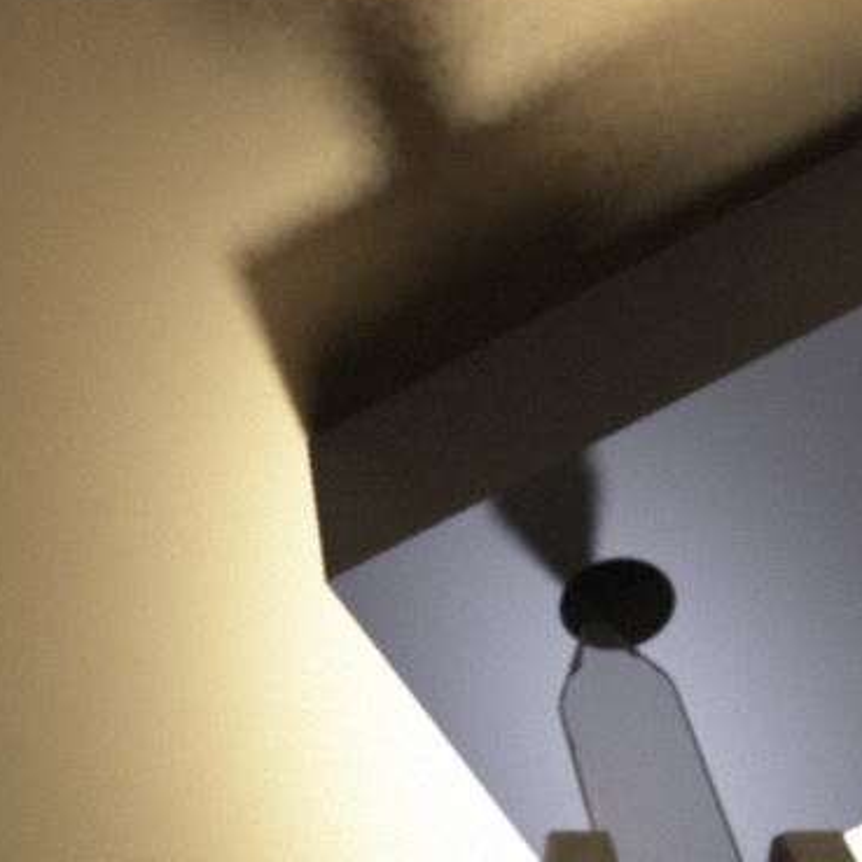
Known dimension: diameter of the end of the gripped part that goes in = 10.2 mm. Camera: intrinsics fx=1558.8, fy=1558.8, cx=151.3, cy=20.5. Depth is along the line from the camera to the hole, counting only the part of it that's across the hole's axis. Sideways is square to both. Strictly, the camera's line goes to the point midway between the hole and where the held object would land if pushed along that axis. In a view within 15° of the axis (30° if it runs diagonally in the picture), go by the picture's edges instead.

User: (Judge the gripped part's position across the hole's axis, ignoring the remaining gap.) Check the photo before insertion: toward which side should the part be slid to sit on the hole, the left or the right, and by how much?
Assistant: The right, 2.8 mm

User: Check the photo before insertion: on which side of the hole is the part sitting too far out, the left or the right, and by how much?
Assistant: The left, 2.8 mm

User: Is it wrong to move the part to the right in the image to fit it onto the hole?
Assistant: No

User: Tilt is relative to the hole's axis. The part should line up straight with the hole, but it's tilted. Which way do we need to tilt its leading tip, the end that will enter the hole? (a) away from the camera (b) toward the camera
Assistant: b

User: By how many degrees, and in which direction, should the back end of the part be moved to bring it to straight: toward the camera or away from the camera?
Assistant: 4°, away from the camera

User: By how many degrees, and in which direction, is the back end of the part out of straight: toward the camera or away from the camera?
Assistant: 4°, toward the camera
